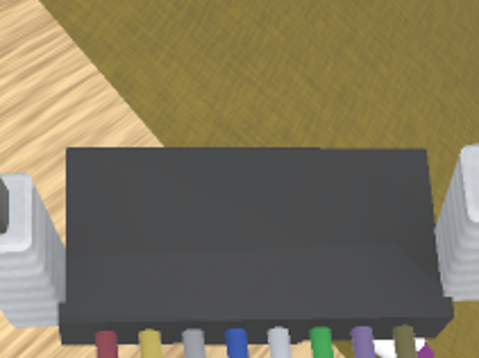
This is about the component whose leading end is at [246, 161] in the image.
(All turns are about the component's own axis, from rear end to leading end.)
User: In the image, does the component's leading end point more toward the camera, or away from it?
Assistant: away

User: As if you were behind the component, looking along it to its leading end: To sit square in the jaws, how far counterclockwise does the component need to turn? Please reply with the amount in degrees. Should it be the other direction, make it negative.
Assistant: +8
